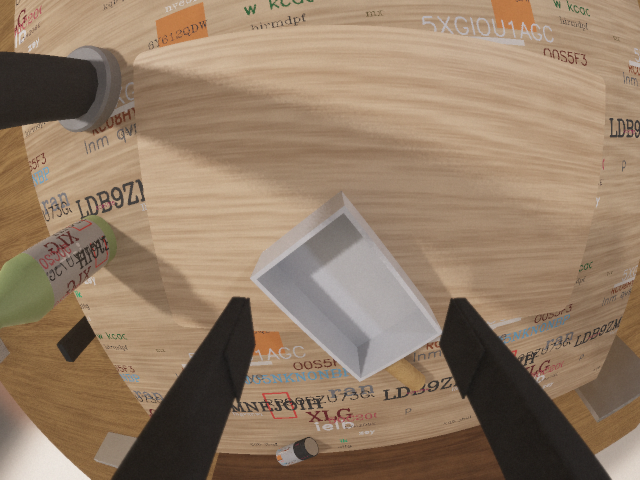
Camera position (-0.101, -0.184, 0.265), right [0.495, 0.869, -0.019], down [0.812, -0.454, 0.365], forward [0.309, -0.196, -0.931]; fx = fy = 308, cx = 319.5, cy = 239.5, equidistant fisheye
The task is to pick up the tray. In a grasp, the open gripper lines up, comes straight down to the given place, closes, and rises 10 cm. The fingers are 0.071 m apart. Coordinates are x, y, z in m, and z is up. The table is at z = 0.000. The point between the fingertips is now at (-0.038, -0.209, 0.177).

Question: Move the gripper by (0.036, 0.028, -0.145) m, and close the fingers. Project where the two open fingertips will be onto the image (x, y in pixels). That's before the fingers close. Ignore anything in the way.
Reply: (344, 231) and (428, 232)

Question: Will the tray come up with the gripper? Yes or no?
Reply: Yes

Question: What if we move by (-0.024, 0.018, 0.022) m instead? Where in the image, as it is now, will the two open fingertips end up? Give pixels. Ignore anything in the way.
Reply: (236, 282) and (499, 282)

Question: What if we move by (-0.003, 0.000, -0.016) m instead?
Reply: (256, 292) and (429, 293)

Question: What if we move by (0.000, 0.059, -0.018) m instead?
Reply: (392, 231) and (542, 234)
